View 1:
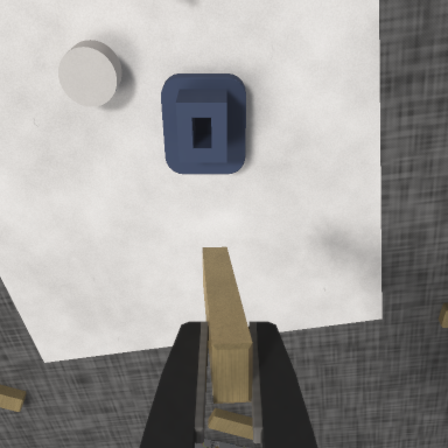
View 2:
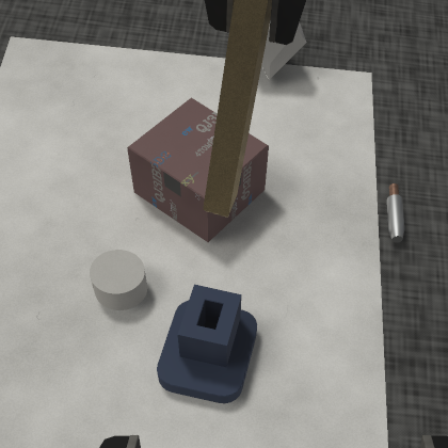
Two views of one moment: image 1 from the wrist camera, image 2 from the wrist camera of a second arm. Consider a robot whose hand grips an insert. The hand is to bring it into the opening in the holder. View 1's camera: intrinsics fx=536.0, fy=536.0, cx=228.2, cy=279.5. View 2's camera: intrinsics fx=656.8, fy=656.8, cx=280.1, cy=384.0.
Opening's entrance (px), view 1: (202, 133)
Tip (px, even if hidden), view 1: (214, 266)
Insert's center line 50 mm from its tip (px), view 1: (224, 324)
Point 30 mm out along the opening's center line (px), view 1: (199, 158)
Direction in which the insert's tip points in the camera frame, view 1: [-0.07, -0.33, 0.94]
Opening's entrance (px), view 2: (210, 314)
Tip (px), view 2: (220, 204)
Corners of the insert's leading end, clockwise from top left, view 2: (214, 192), (233, 197), (225, 216), (205, 211)
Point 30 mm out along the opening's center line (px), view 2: (209, 276)
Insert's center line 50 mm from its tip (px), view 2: (246, 51)
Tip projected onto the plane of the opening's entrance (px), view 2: (218, 342)
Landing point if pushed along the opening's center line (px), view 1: (218, 161)

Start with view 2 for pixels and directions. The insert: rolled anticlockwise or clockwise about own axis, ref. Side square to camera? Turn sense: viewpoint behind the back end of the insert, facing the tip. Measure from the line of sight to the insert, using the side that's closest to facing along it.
Clockwise

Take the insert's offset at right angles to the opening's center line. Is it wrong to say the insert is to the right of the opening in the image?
No

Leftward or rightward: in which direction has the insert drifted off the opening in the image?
Rightward

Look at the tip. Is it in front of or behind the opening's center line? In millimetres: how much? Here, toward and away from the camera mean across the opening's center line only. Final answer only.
In front, 15.5 mm

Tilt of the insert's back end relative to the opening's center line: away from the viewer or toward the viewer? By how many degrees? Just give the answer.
Away, 15°

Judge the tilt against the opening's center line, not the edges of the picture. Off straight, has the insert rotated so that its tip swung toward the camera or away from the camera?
Toward the camera

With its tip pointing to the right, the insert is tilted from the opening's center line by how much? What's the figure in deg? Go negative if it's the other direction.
-8

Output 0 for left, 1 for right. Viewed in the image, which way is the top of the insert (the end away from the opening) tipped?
1
